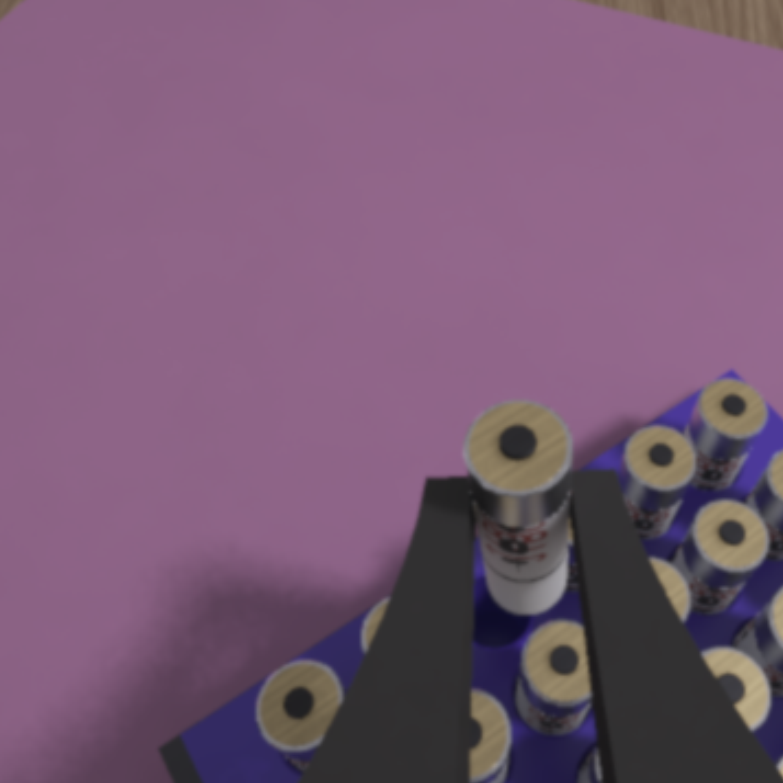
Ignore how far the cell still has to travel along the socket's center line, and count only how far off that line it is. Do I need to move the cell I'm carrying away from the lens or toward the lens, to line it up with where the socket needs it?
I need to move it away from the lens.

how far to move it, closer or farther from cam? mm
farther, 1.0 mm

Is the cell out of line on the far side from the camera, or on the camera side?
On the camera side, 1.0 mm.

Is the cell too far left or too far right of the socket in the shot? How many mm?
Right, 5.5 mm

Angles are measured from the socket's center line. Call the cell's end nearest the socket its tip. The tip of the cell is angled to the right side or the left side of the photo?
It is angled to the right side.
